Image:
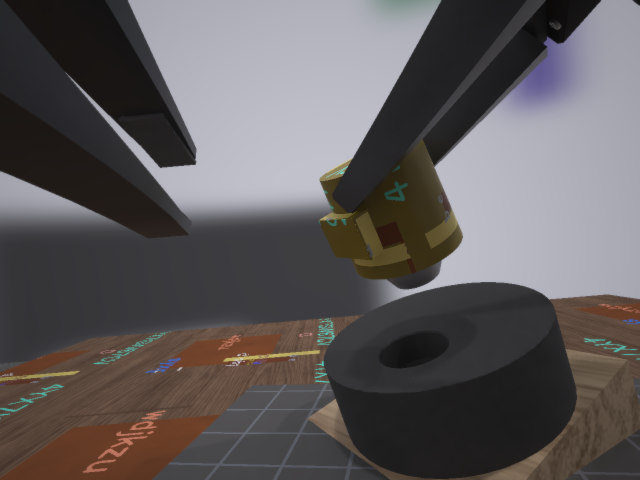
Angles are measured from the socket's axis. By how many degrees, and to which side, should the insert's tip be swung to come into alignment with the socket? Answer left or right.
5 degrees, left
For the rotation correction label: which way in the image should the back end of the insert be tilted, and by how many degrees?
Right, 5°
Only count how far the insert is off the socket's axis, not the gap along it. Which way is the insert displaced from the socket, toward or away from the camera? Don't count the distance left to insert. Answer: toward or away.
away
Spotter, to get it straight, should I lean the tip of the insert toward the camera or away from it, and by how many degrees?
Toward the camera, 10°
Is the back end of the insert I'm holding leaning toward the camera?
Yes.
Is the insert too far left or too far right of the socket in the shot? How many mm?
Right, 13.1 mm
